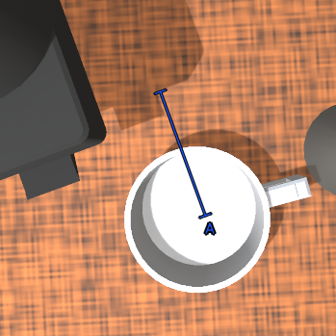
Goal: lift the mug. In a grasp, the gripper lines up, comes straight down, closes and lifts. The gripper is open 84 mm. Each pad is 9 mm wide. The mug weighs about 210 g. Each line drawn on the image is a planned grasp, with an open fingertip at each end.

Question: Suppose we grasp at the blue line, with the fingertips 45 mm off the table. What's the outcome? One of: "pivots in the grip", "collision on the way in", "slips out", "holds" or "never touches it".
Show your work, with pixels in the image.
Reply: Open fingertips: (160, 91) and (205, 215)
Way in: clear.
The fingers overlap it by 31 mm from their tips.
Width at the pads: 5 mm
Once gripped, the pads press on it about 10° from head-on.
Weight: about 210 g
Center of mass: (206, 209), 42 mm horizontally from the middle of where it's gripped
The pads can hold that.
Answer: holds
